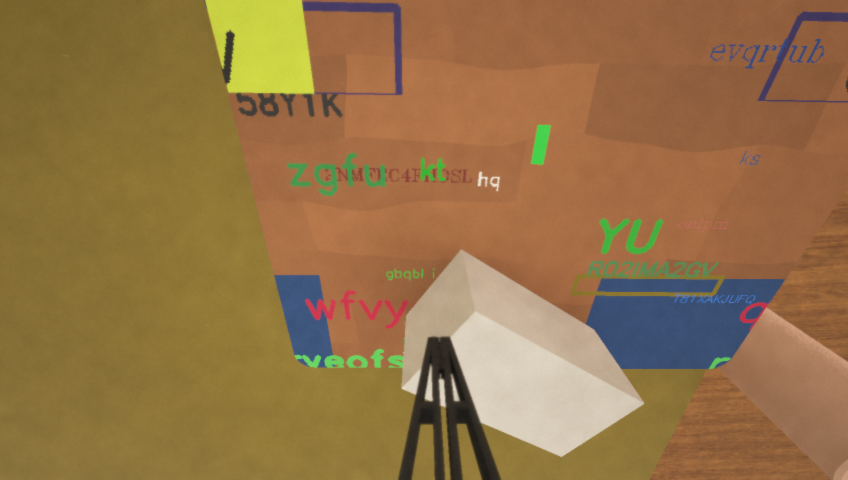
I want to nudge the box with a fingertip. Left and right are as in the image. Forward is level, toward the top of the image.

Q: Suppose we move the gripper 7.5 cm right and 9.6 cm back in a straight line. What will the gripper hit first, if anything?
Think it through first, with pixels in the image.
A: Path of the gripper's tip: [438, 341] to [579, 475]
Height above the table: 7.4 cm to 7.4 cm
Nothing is in the way.
Answer: Nothing
